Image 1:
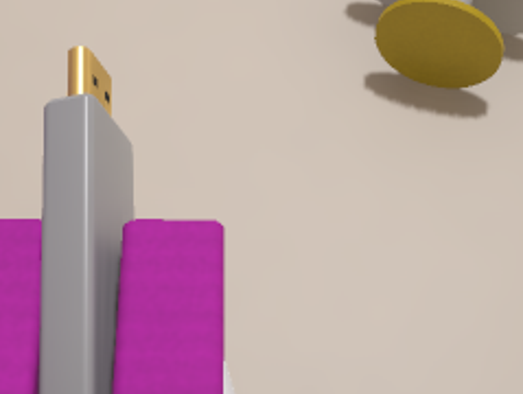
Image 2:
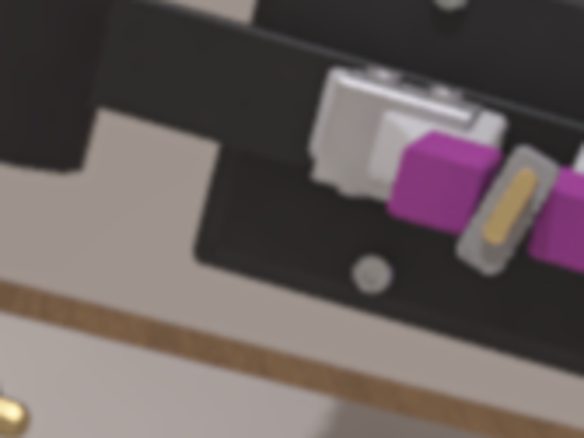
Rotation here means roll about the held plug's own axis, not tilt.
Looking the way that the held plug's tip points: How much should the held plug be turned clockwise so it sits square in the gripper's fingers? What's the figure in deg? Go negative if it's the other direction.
+15
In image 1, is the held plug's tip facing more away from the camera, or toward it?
away
